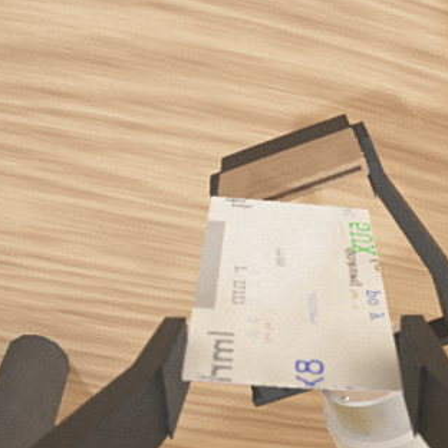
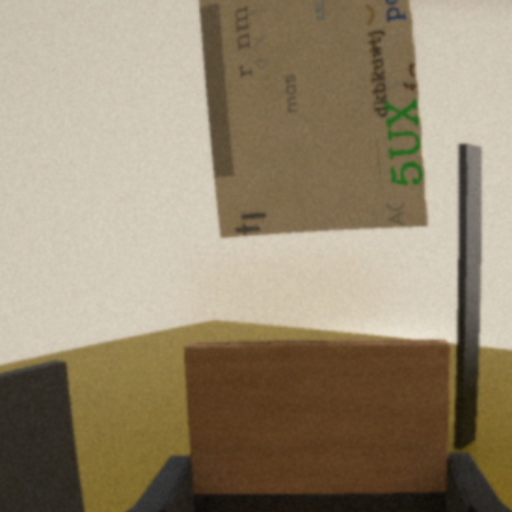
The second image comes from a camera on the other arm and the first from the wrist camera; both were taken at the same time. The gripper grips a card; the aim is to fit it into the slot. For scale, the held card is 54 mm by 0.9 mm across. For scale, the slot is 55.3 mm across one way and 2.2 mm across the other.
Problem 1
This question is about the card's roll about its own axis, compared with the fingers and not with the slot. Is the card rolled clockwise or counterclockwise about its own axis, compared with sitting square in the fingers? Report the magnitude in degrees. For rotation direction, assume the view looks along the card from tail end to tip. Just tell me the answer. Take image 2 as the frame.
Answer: 7° clockwise
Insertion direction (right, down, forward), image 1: [-0.12, -0.52, 0.84]
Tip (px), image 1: (290, 203)
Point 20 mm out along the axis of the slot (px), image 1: (295, 214)
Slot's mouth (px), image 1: (292, 191)
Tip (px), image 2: (317, 231)

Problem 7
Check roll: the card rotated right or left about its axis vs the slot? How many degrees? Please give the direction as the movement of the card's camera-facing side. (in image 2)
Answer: 26° left

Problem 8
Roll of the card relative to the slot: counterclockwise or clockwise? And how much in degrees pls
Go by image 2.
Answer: 26° clockwise
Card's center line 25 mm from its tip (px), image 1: (291, 244)
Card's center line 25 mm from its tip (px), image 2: (307, 125)
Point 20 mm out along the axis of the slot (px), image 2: (315, 253)
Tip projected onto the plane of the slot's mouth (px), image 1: (286, 175)
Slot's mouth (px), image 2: (316, 341)
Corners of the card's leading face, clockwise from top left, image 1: (215, 196), (363, 209), (363, 211), (215, 198)
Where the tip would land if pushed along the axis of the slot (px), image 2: (318, 337)

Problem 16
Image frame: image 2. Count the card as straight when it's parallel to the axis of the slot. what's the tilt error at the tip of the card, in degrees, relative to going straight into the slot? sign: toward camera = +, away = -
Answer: -4°

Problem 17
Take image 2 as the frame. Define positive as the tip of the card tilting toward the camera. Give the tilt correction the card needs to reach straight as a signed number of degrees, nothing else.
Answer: 4
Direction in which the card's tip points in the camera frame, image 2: [0.08, 0.95, 0.31]
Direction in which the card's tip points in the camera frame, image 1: [-0.07, -0.60, 0.80]

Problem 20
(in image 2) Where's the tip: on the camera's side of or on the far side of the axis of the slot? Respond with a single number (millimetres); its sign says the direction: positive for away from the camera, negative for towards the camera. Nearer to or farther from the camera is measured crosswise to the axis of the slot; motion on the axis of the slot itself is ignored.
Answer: 7.1

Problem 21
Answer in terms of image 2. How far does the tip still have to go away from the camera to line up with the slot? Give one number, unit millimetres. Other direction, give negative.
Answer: -7.1

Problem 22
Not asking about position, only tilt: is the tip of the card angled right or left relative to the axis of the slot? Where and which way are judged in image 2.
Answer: Right

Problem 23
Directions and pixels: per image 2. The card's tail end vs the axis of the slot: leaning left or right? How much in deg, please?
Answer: 4° left

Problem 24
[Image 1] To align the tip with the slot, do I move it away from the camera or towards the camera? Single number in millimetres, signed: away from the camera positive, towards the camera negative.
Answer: 7.0
